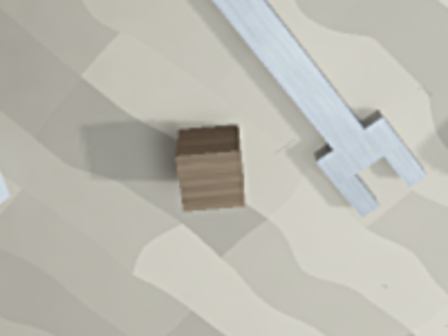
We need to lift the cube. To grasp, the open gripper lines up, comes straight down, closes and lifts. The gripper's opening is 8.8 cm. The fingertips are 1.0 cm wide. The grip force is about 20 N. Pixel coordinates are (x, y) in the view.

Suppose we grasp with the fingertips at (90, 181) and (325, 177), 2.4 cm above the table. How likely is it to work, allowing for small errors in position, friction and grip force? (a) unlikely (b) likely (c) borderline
c
